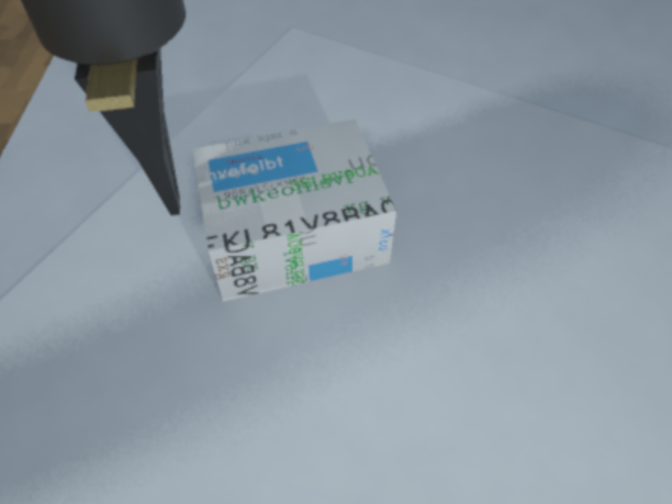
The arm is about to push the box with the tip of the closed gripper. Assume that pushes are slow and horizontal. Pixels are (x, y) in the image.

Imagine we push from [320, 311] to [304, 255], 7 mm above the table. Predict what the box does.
It slides along with almost no turn.
